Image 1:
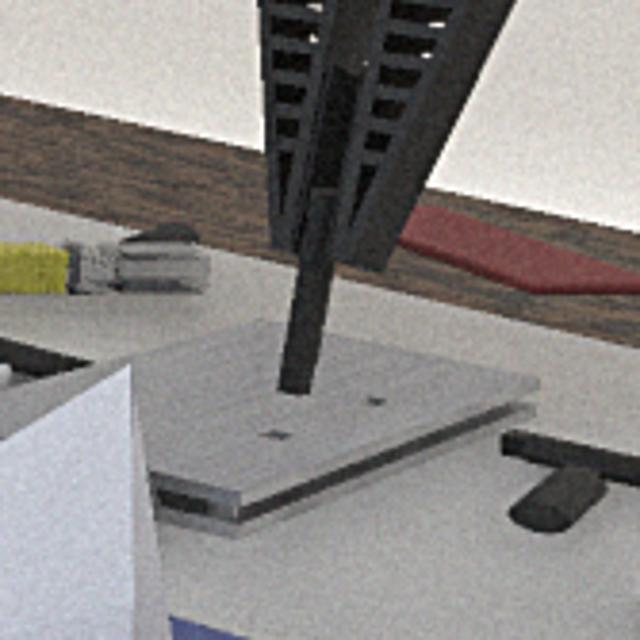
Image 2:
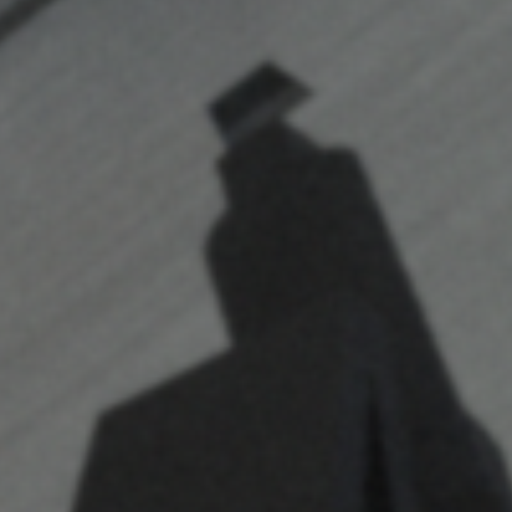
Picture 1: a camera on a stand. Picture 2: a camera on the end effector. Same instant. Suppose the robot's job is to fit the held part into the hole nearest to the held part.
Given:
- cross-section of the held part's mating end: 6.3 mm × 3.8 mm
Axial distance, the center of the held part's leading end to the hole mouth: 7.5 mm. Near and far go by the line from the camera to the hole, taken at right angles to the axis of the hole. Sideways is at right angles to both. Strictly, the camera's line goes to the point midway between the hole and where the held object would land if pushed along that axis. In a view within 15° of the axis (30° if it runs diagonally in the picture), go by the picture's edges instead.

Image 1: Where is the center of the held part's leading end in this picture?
(294, 392)

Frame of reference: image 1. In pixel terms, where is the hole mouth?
(277, 435)

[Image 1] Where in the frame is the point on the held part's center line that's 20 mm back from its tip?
(315, 273)

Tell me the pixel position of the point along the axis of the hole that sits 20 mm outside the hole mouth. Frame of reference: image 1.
(292, 315)

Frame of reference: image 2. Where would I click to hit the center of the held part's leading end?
(263, 156)

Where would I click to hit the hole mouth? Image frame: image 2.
(254, 104)

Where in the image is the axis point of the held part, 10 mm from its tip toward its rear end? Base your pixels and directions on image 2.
(299, 258)

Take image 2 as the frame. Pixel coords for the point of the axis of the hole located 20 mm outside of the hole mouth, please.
(344, 306)

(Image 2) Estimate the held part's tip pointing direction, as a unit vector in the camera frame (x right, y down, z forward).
[-0.15, -0.37, 0.92]

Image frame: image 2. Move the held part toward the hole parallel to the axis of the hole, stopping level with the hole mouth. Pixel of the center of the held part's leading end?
(232, 85)

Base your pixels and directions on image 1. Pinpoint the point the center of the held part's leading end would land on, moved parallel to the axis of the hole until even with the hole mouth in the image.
(288, 437)

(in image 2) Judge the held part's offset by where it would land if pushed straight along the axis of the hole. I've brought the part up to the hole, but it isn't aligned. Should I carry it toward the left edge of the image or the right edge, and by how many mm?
The right edge, 0.8 mm

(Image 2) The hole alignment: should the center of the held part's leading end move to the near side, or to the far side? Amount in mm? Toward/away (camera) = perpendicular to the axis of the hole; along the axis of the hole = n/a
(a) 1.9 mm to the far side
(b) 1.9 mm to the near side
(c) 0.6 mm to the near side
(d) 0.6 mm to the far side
a

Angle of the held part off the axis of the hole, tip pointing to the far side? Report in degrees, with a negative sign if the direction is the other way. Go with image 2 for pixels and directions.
+2

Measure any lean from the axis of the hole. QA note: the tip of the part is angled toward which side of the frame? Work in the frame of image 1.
Left

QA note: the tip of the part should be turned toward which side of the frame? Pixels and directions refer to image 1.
Right
